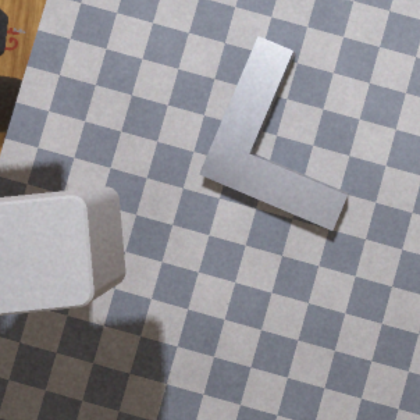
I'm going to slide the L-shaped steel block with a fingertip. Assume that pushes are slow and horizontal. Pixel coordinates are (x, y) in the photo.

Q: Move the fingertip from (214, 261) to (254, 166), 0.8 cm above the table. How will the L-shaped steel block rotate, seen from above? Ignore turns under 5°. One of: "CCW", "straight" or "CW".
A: straight
